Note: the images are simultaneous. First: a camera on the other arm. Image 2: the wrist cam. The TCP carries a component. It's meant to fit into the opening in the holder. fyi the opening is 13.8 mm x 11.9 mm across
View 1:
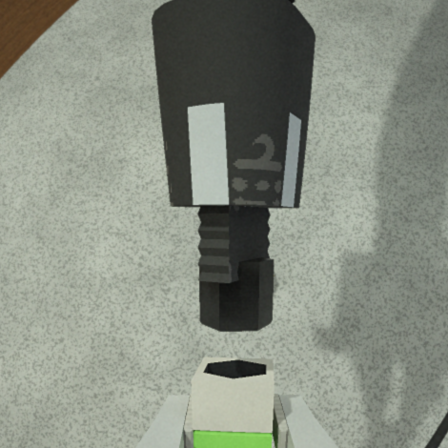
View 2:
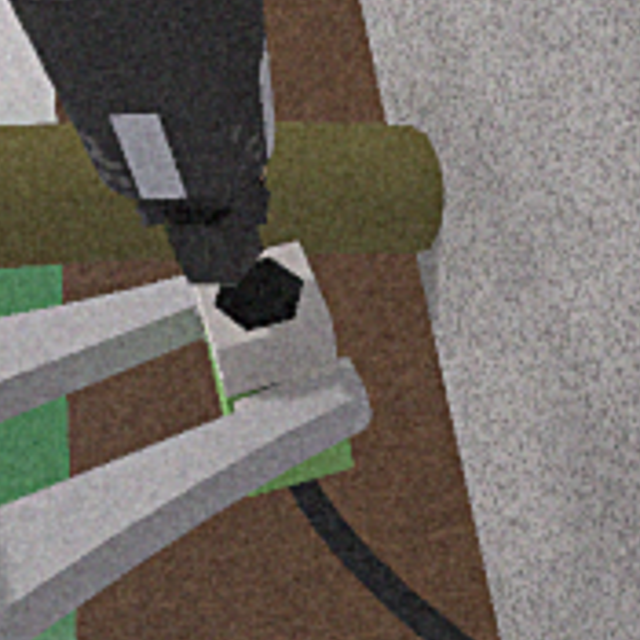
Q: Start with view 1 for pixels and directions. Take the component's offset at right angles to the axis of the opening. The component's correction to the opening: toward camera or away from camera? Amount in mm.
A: Away from camera, 4.7 mm.
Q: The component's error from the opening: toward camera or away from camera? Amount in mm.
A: Toward camera, 4.7 mm.
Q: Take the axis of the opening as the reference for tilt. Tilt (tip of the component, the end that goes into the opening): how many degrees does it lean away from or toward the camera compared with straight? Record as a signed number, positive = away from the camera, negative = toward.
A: 4°
